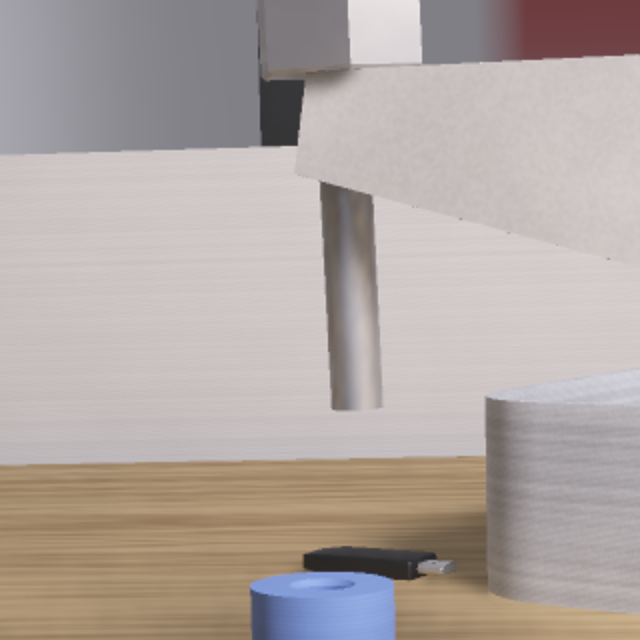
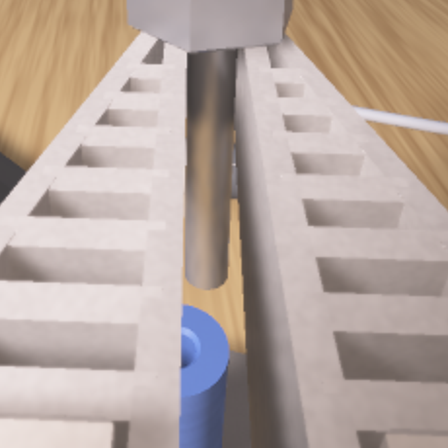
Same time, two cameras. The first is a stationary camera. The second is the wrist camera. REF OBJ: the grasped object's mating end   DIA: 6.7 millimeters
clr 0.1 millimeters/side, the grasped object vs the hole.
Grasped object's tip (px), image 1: (357, 407)
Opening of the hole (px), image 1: (322, 584)
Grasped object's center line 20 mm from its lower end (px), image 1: (349, 252)
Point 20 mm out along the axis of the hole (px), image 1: (318, 429)
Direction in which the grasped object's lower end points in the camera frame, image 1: [0.06, 0.99, 0.13]
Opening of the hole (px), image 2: (176, 347)
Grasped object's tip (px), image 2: (206, 273)
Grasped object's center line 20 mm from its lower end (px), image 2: (208, 165)
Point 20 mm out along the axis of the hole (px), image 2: (179, 261)
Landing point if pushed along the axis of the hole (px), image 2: (200, 371)
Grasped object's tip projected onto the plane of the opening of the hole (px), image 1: (361, 578)
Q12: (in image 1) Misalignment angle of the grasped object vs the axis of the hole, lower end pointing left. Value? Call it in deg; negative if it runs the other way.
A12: -1.6
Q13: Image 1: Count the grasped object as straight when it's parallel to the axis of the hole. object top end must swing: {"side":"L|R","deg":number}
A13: {"side":"R","deg":1.6}
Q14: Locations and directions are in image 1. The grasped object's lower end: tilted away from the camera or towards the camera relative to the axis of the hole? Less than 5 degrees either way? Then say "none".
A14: none
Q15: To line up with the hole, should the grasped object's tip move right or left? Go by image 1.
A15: Left
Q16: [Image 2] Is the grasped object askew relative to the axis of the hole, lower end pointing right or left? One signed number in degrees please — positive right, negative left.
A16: +1.3
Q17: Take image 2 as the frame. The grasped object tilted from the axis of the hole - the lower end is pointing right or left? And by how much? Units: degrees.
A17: 1.3 degrees right
